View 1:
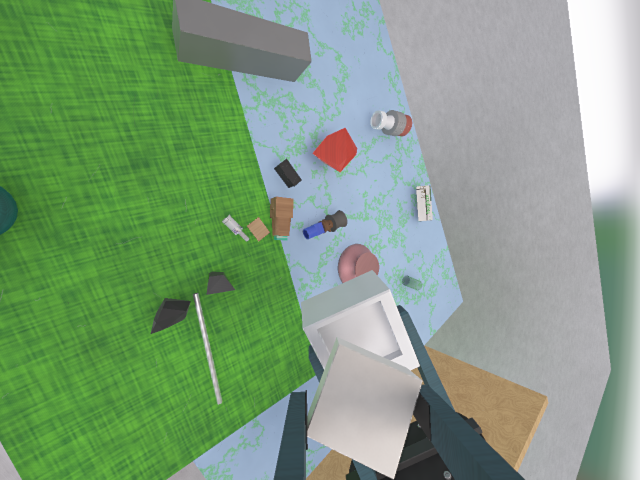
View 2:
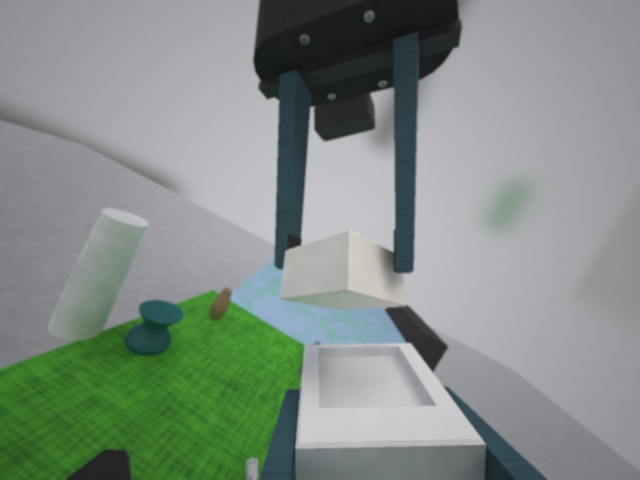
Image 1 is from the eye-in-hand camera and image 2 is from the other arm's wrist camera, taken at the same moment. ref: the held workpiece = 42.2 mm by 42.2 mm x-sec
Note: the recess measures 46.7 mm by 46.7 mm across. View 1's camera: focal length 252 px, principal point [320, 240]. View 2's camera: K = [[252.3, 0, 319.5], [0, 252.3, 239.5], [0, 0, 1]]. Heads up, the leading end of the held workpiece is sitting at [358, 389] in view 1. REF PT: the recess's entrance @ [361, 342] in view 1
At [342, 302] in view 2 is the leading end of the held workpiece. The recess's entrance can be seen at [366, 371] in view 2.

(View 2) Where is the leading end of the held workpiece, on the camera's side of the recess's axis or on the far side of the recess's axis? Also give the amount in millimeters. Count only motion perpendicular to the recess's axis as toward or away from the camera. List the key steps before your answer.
View 2: leading end at [342, 302], recess at [366, 371]
View 1: leading end at [358, 389], recess at [361, 342]
Let g be the gap along the axis, d the offset away from view 2's camera, and s the offset to the right in view 2
s ≈ -11.6 mm
In view 2 it looks 27.8 mm out along the axis: 0.85 g + 0.53 d + 0.03 s = 27.8
In view 1 it looks 21.3 mm out along the axis: 0.61 g - 0.79 d + 0.1 s = 21.3
Solving: g = 34.3 mm, d = -1.9 mm
Answer: camera's side, 1.9 mm
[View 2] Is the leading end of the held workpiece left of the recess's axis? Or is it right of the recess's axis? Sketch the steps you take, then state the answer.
Leading end at [342, 302], recess at [366, 371]
Gap along the axis ≈ 34.4 mm
Pushed straight in, it lands at [342, 371]
Its miss has a component of 24.1 px left
Scale that way ≈ 2.08 px/mm
Offset = 24.1 / 2.08 = 11.6 mm
Answer: left
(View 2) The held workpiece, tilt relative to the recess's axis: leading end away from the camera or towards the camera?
towards
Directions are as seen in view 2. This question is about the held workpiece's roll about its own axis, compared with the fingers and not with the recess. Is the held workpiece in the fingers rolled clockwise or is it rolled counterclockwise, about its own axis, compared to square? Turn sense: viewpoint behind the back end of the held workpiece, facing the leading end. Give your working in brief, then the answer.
Across its leading end, its midline runs from [312, 305] to [379, 299]
Square in the fingers, that would run from [302, 302] to [386, 302]
So it's rolled about 25° clockwise
Answer: clockwise
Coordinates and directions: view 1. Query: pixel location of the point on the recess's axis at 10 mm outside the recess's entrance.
[365, 351]
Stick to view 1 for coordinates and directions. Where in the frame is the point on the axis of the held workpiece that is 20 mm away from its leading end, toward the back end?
[363, 403]
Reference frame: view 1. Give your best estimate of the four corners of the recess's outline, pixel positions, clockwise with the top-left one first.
[316, 329], [380, 300], [402, 354], [342, 381]
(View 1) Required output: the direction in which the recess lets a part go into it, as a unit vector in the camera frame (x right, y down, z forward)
[-0.10, -0.22, 0.97]
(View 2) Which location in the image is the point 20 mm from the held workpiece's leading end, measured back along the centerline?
[343, 262]
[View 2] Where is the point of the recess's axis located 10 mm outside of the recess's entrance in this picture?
[366, 351]
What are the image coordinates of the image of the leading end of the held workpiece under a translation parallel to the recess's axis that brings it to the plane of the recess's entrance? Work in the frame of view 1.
[345, 349]
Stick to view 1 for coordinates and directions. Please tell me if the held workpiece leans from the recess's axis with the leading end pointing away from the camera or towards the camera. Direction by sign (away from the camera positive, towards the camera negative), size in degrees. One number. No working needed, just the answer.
27
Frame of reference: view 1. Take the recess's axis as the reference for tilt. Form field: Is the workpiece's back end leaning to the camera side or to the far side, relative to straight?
The back end leans 27° to the camera side.
